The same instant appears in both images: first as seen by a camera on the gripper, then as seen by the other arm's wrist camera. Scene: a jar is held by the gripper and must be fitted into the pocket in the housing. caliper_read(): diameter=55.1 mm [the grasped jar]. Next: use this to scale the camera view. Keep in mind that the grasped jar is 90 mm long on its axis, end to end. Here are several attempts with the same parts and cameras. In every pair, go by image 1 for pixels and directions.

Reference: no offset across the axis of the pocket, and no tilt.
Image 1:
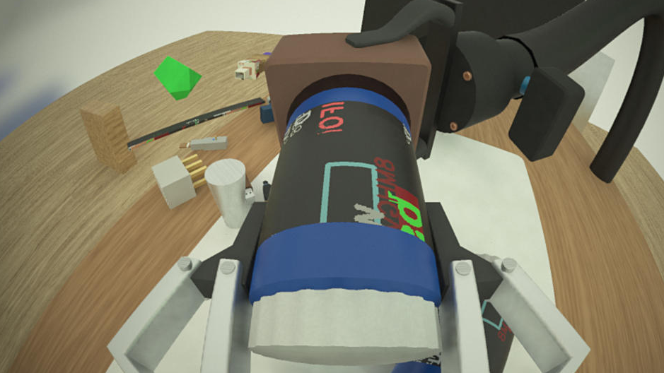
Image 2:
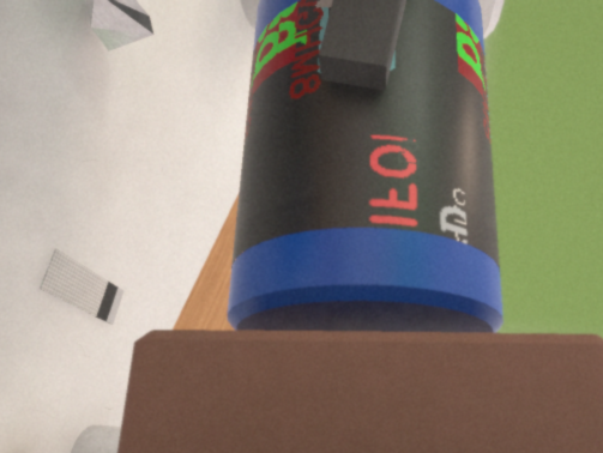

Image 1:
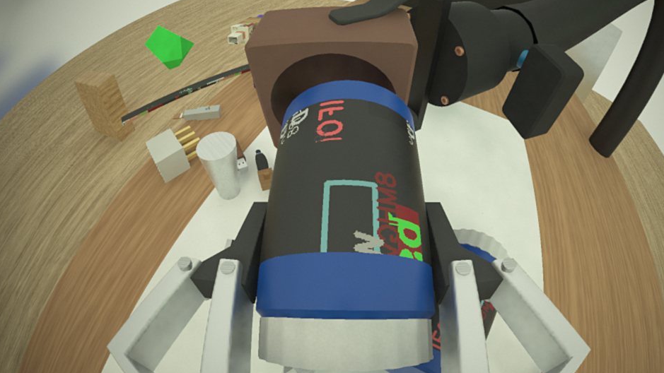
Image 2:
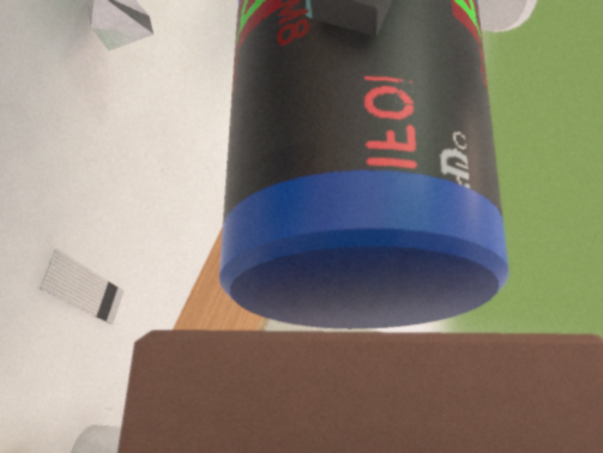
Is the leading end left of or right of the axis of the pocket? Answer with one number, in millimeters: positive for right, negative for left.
7
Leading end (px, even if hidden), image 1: [348, 127]
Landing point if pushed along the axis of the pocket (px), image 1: [348, 107]
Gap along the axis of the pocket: 13 mm

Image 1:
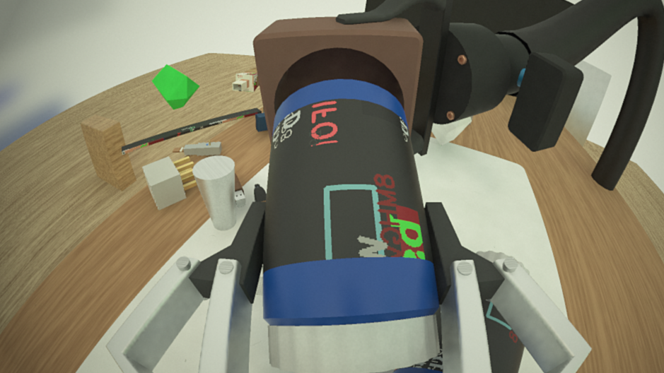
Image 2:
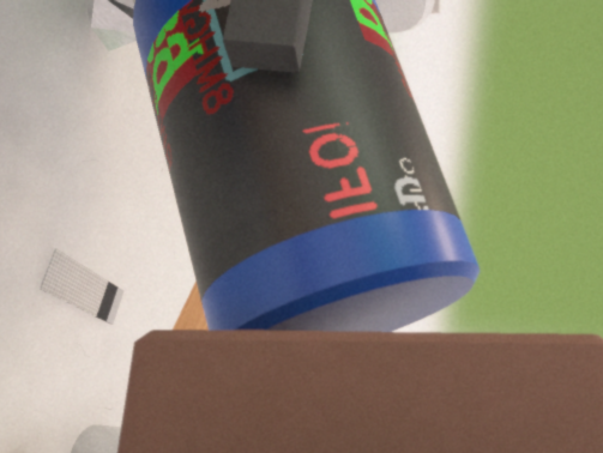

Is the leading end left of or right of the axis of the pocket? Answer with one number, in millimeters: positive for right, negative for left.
1

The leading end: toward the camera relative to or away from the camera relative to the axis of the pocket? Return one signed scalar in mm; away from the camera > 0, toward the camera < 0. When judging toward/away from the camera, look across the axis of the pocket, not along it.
2
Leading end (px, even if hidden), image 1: [340, 125]
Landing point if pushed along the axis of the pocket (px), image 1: [340, 114]
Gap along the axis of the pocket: 9 mm

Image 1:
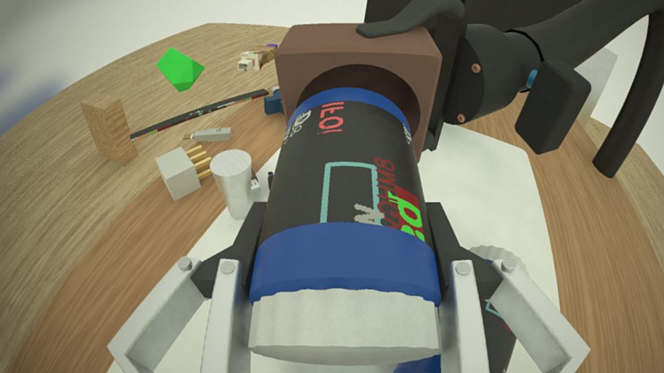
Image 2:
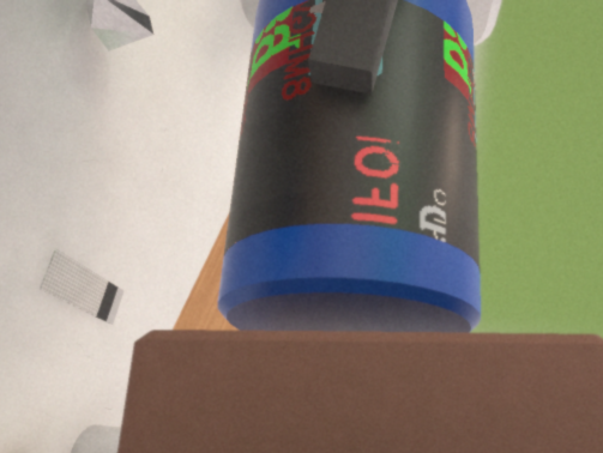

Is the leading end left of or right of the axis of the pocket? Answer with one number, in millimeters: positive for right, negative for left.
-4

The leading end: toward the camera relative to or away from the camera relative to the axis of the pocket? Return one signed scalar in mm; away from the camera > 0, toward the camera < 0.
4
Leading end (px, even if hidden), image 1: [348, 138]
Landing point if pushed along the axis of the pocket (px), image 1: [348, 125]
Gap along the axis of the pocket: 9 mm
